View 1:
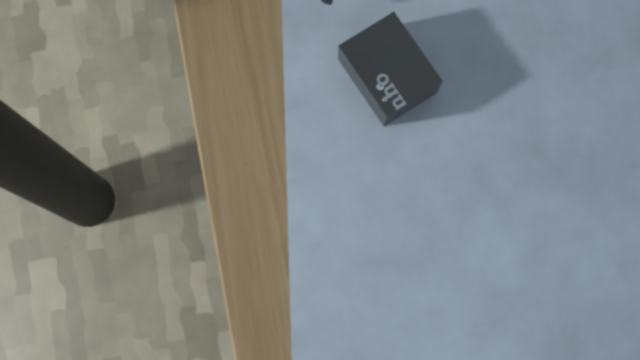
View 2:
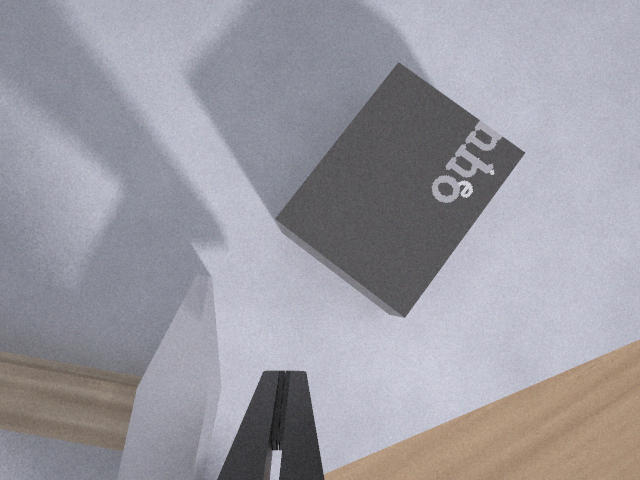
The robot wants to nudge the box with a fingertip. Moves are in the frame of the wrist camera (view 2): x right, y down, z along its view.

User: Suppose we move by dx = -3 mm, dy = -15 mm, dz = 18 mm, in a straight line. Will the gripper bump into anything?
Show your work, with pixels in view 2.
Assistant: Path of the gripper's tip: (285, 374) to (281, 320)
Height above the table: 26 mm to 10 mm
Nothing is in the way.
Answer: No

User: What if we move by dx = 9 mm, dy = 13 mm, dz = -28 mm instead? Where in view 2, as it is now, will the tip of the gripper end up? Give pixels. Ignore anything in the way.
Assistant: (310, 448)

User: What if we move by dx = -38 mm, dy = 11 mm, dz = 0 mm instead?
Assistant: (173, 407)

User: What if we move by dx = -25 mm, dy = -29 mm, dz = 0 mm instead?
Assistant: (210, 290)

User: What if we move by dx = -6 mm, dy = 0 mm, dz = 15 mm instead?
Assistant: (270, 362)

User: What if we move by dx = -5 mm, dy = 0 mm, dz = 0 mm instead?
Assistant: (268, 374)
